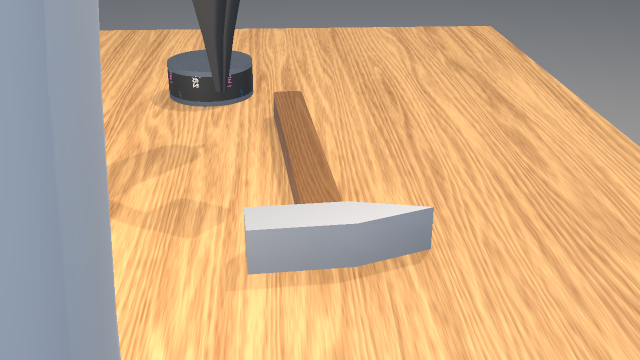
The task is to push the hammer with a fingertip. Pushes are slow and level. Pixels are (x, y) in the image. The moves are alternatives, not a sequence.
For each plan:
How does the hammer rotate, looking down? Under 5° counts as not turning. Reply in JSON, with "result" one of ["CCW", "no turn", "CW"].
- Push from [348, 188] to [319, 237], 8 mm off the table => {"result": "CCW"}
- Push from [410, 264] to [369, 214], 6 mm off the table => {"result": "CCW"}
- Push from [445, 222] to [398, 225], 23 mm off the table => {"result": "no turn"}
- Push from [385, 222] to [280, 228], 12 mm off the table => {"result": "no turn"}
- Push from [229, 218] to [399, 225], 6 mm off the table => {"result": "CW"}
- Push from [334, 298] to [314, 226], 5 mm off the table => {"result": "no turn"}
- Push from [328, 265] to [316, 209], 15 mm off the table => {"result": "no turn"}
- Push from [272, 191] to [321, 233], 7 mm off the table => {"result": "CW"}
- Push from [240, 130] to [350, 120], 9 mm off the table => {"result": "CW"}
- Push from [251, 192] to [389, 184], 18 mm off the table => {"result": "CW"}
